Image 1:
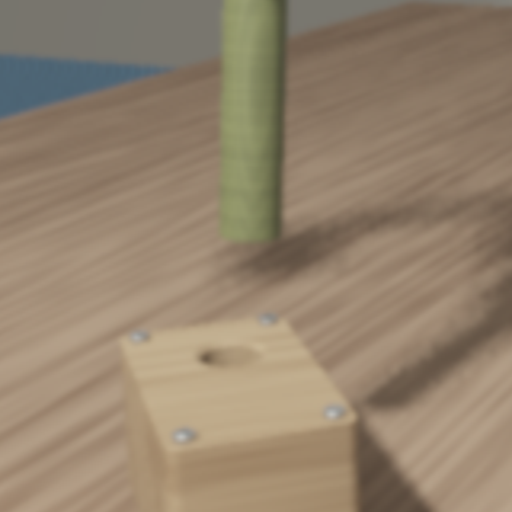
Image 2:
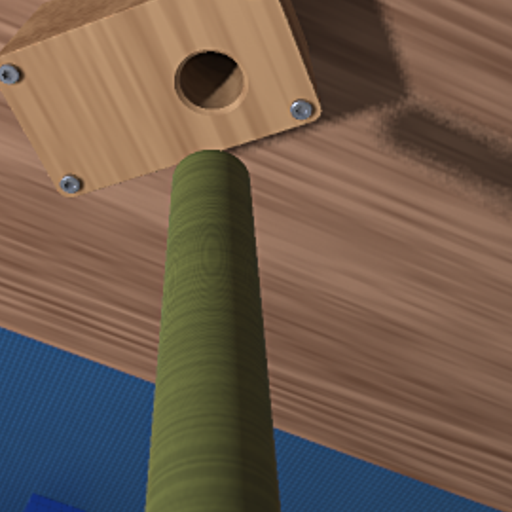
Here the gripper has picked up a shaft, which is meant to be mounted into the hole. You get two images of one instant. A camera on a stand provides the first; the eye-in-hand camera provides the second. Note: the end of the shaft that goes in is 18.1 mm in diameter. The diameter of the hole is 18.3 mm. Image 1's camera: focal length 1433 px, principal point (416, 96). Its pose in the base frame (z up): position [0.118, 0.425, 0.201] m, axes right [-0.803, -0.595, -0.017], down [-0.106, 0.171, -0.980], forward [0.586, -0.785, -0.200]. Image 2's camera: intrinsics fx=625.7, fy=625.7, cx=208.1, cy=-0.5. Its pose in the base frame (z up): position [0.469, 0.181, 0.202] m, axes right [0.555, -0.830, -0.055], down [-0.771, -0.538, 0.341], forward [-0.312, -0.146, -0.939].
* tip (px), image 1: (250, 234)
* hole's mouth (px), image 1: (230, 353)
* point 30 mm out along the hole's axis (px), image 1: (226, 254)
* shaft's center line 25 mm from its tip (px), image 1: (252, 148)
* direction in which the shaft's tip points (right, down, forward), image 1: [-0.04, 0.99, 0.15]
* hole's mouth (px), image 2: (211, 83)
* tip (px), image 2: (211, 181)
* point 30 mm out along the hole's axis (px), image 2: (204, 142)
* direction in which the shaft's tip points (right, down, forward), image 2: [0.00, -0.39, 0.92]
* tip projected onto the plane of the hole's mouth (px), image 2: (217, 105)
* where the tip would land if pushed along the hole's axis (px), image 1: (255, 351)

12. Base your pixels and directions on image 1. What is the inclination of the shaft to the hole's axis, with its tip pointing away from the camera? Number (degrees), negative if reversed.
-2.6

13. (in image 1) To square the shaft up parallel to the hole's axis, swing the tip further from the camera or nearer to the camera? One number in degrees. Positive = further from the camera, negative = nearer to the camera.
2.6

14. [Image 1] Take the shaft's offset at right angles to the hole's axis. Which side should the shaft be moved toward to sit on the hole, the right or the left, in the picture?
left

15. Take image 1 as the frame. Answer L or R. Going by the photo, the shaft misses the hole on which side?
R

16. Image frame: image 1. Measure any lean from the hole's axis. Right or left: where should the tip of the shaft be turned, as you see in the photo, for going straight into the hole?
right

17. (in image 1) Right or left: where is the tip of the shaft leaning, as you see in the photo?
left

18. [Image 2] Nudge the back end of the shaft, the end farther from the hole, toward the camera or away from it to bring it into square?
Toward the camera
